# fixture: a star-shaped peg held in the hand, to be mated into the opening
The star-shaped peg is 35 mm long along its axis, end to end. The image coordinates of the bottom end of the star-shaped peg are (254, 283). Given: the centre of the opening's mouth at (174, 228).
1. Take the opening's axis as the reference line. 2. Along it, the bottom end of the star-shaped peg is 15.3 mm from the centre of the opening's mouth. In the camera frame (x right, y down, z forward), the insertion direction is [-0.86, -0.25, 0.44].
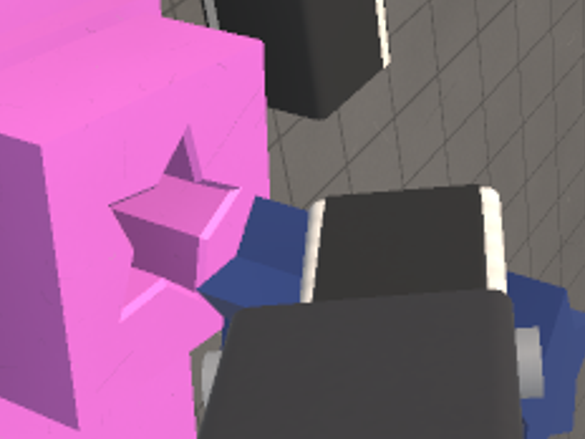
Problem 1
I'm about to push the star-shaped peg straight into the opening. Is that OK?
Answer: No. Roll the star-shaped peg 13° clockwise, as seen from its rear end. Move the star-shaped peg 3 mm toward the top of the picture and 4 mm to the far side. Then push it straight in.
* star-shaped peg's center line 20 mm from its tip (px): (416, 338)
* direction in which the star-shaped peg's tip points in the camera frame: [-0.86, -0.25, 0.44]
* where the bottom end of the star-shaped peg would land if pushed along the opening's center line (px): (144, 246)
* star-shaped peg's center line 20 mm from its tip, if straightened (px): (416, 338)
